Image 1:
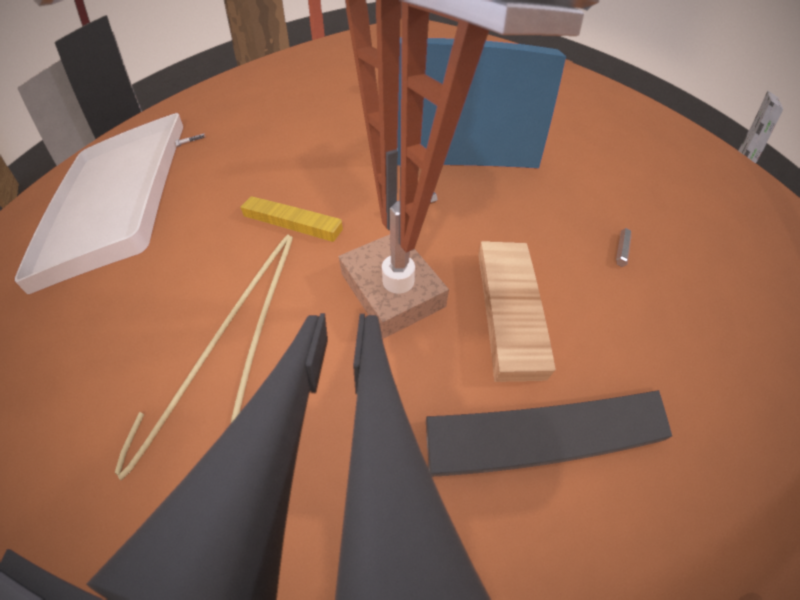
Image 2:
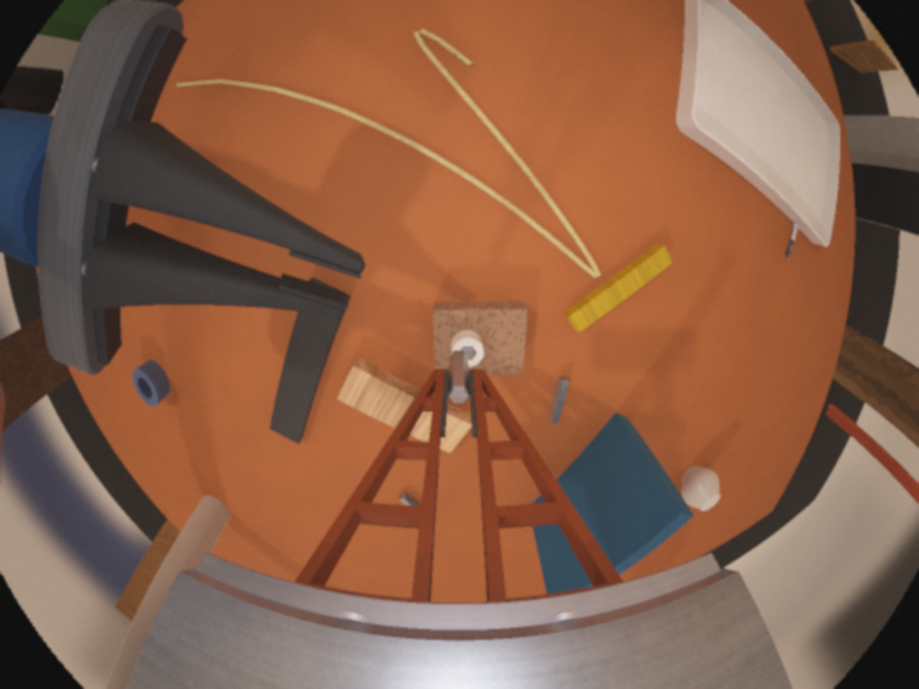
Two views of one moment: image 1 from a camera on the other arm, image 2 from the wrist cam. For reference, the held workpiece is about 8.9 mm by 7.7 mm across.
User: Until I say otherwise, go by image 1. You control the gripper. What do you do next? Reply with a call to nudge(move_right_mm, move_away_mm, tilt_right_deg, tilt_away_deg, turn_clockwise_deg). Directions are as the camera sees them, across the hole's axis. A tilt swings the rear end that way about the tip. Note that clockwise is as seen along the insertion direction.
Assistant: nudge(-0.7, 5.0, -1, 0, -1)
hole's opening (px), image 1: [398, 265]
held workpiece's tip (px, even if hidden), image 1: [399, 263]
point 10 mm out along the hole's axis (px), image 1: [398, 251]
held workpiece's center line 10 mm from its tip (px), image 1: [400, 248]
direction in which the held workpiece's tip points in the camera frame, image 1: [-0.01, 0.58, 0.81]
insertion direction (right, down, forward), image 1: [0.01, 0.59, 0.81]
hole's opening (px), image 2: [467, 353]
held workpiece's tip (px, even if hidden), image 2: [458, 356]
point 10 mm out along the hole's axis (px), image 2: [468, 362]
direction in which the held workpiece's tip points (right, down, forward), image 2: [0.00, -0.38, 0.92]
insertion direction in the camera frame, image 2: [-0.02, -0.37, 0.93]
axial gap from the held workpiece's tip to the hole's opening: 8 mm
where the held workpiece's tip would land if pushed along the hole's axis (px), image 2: [458, 349]
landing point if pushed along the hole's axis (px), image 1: [399, 273]
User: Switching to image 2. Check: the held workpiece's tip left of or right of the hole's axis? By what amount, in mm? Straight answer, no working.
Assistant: left, 5 mm
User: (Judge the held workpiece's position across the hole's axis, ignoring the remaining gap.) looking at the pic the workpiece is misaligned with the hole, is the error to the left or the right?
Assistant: to the left
